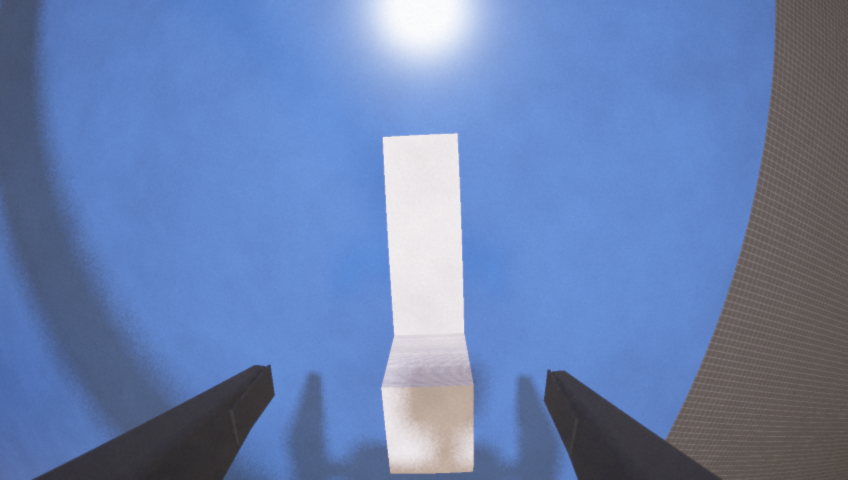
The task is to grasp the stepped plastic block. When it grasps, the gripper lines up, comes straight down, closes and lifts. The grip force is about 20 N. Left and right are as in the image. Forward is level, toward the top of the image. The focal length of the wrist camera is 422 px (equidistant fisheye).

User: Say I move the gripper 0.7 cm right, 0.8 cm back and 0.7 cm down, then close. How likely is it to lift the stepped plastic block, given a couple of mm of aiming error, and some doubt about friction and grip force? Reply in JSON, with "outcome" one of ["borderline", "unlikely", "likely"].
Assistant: {"outcome": "likely"}

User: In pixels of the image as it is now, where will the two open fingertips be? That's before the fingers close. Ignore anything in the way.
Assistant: [295, 389] and [554, 392]
